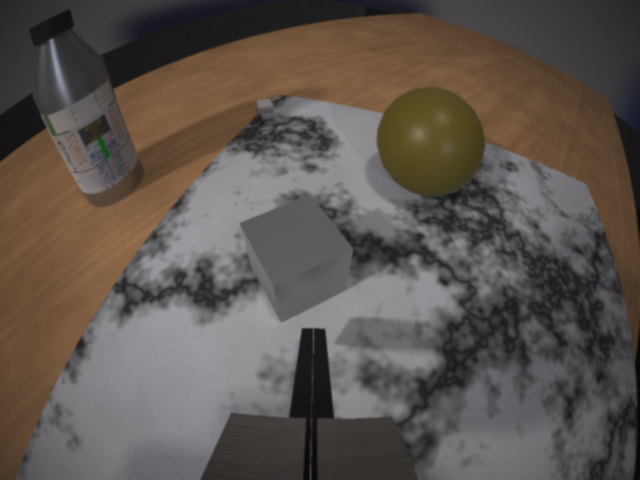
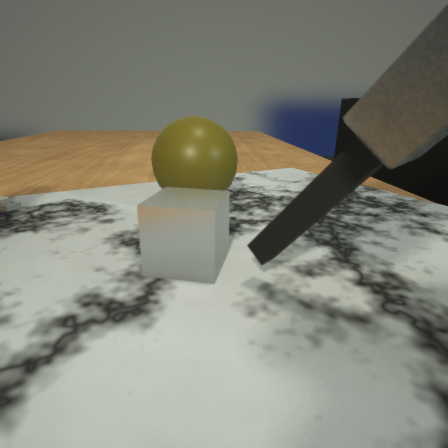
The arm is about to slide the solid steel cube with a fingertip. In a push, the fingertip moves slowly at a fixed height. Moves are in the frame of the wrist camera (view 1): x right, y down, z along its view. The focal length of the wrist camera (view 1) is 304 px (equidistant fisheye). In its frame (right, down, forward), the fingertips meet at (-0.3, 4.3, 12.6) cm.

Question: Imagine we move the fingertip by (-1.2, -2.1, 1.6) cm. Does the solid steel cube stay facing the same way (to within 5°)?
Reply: No.

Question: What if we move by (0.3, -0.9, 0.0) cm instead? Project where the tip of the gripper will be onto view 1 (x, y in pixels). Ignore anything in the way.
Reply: (320, 319)
